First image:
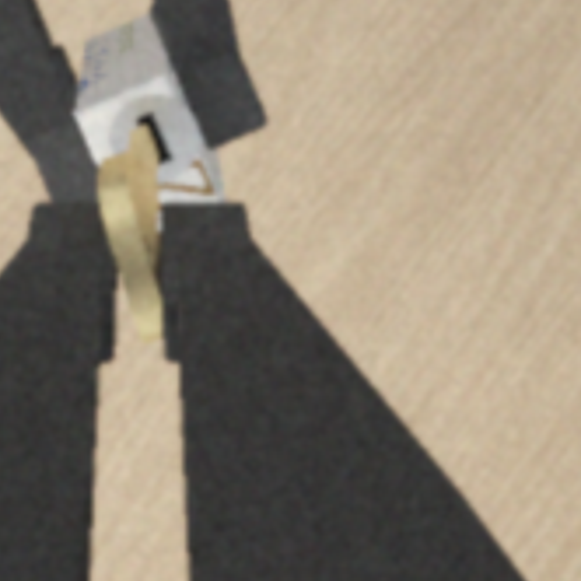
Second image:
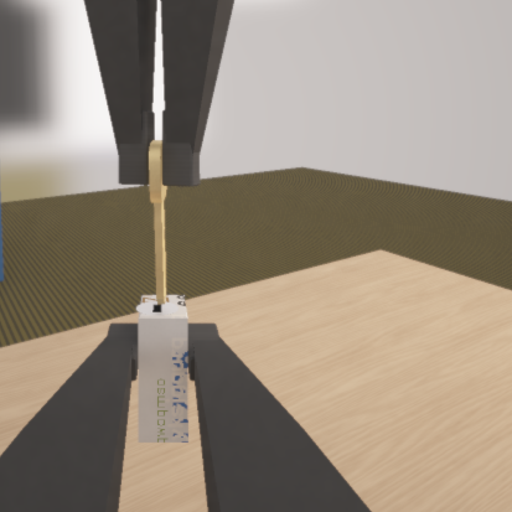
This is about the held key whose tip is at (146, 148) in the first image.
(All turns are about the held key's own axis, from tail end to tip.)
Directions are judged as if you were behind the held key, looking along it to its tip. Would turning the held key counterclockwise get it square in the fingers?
No
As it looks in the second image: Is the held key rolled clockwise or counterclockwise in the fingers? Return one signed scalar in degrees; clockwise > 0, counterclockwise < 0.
-17.6
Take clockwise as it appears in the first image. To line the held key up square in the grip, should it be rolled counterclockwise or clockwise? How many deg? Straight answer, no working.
17.6° clockwise
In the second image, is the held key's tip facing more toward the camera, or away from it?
Away
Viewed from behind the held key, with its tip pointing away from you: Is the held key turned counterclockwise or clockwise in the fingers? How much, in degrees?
17.6° counterclockwise
